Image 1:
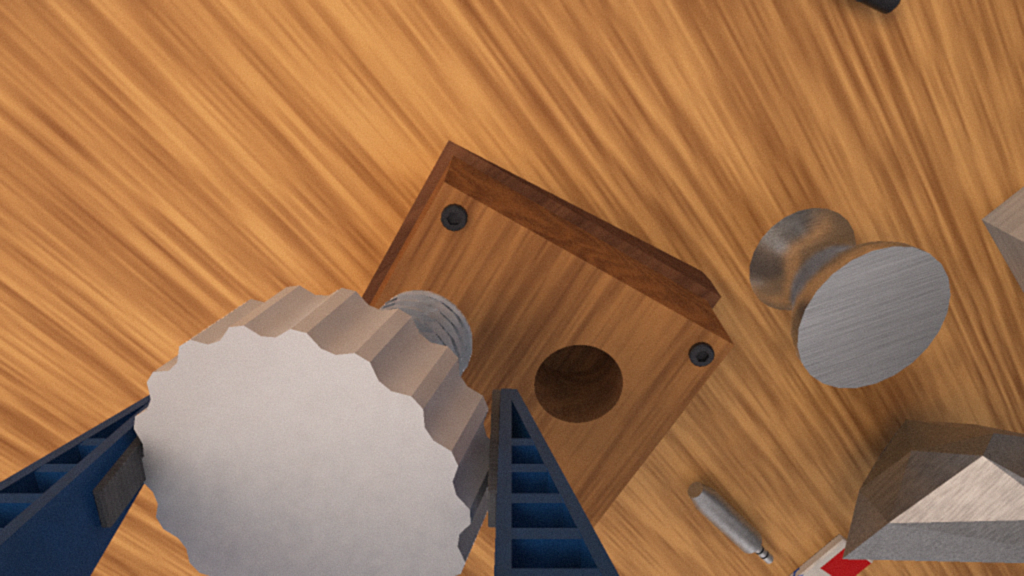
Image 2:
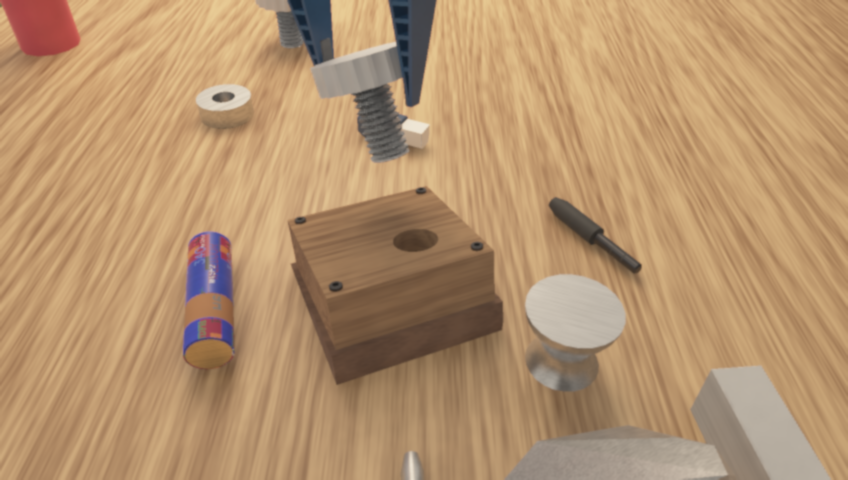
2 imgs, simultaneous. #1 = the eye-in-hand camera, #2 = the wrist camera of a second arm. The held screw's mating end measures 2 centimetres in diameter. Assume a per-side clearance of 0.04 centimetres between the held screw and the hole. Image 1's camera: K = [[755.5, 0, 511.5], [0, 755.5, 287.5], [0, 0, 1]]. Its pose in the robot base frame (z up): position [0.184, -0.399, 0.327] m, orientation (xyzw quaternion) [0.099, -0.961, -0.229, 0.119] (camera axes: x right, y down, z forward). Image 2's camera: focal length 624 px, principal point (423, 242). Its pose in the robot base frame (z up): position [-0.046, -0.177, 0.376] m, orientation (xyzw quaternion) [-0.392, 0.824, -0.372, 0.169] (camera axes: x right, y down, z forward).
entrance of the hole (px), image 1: (578, 384)
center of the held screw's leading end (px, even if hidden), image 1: (425, 335)
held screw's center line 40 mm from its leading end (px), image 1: (328, 452)
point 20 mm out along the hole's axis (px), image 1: (586, 431)
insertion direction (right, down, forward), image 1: [0.00, -0.37, 0.93]
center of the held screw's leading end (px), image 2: (390, 156)
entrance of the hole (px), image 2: (415, 240)
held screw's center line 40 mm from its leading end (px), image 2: (366, 74)
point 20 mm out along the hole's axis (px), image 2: (412, 200)
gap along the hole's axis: 25.2 mm
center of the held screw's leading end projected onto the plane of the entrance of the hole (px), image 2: (395, 202)
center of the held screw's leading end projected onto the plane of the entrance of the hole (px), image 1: (437, 286)
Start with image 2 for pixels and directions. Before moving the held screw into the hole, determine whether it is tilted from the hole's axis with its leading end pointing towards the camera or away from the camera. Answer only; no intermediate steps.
towards
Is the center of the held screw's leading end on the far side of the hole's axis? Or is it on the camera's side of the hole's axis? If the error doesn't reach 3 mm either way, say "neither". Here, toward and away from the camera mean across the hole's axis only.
far side
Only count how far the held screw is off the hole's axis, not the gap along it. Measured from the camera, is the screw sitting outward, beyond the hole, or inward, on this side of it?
Outward
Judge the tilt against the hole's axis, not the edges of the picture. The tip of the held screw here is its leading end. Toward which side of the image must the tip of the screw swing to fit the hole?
Left
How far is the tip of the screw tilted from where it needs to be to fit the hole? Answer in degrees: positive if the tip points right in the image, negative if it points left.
+10°
